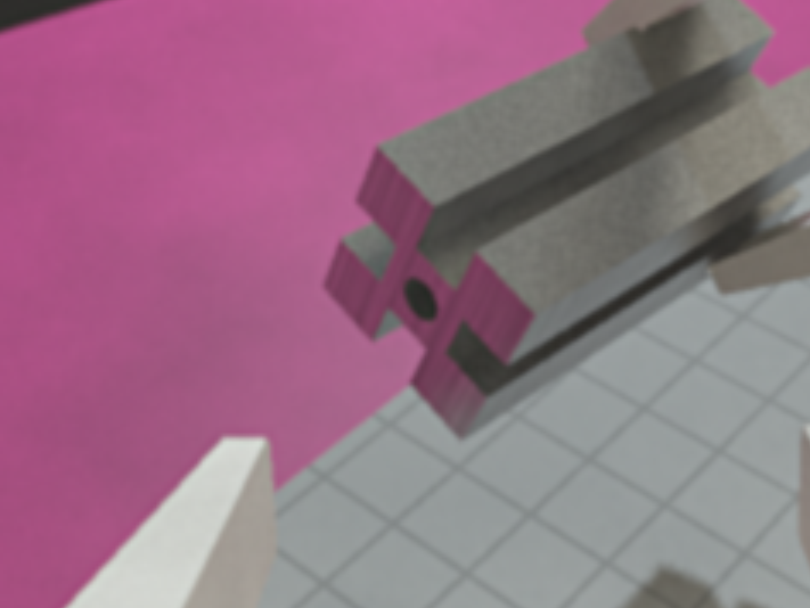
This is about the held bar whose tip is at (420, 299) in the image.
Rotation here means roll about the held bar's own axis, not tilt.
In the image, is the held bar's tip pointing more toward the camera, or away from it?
toward
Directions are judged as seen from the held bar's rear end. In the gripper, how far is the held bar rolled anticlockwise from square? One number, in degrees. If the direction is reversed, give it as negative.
-23
